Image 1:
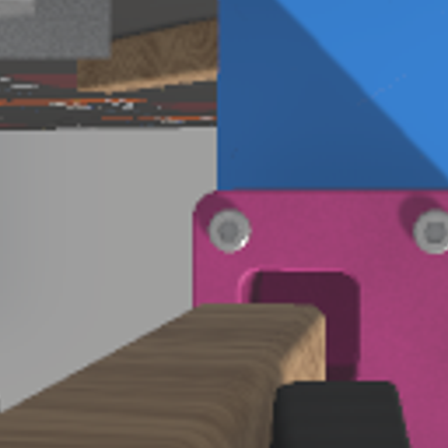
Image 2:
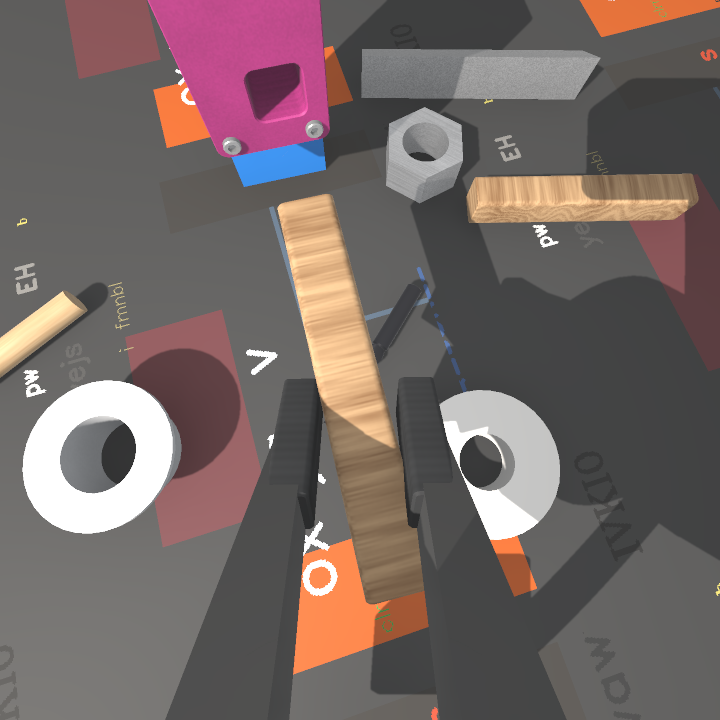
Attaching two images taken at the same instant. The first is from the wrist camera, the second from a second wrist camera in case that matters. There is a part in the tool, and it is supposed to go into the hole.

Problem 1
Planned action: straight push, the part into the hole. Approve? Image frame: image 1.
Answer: Yes. It's lined up and straight, so push it straight in.
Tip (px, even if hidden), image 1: [257, 370]
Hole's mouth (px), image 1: [297, 329]
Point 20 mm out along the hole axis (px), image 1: [281, 347]
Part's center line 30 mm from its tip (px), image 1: [211, 420]
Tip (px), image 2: [307, 214]
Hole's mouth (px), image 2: [277, 95]
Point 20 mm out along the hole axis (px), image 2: [291, 150]
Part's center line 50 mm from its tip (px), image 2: [350, 389]
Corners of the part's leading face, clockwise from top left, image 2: [277, 203], [330, 192], [333, 224], [287, 234]
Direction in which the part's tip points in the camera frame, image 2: [-0.24, -0.95, 0.22]
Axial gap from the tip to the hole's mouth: 41.4 mm
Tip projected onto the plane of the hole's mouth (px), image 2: [278, 95]
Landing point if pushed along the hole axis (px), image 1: [296, 328]
